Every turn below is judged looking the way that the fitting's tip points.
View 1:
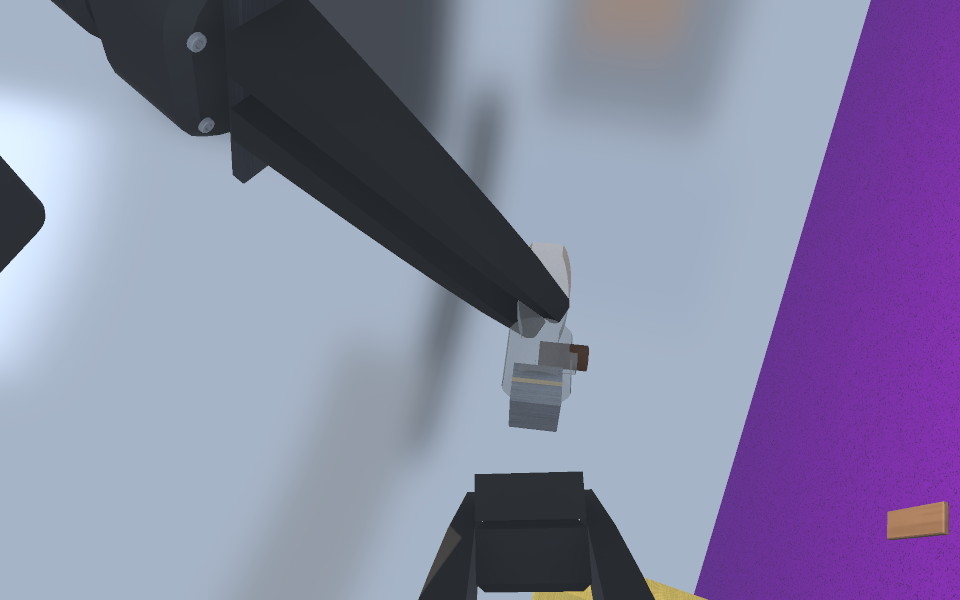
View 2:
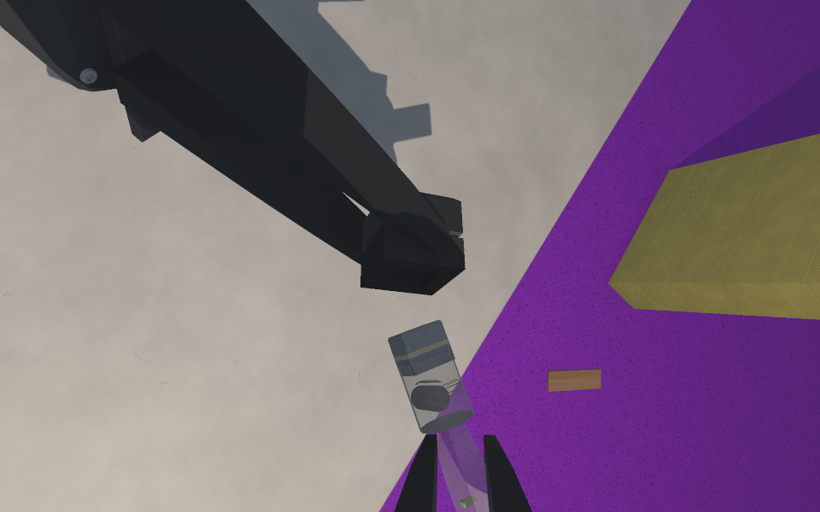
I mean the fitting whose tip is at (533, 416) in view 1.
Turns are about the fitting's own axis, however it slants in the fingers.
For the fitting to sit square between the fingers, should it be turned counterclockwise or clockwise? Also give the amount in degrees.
26 degrees counterclockwise

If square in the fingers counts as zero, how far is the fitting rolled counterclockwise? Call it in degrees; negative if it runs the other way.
-26
